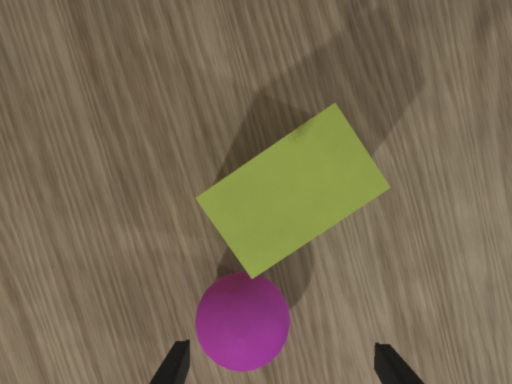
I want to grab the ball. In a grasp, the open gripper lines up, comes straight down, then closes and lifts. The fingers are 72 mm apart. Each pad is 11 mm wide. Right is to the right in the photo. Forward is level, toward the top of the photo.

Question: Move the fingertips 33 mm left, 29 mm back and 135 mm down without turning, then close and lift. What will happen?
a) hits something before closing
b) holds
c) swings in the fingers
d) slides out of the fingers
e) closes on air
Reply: a

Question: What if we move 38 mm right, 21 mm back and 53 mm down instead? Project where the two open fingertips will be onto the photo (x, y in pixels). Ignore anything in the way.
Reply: (279, 339) and (415, 341)

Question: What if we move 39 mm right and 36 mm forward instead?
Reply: (291, 262) and (480, 265)

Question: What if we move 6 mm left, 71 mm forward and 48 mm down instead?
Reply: (193, 165) and (338, 167)

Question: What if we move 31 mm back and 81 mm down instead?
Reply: (214, 333) and (333, 335)
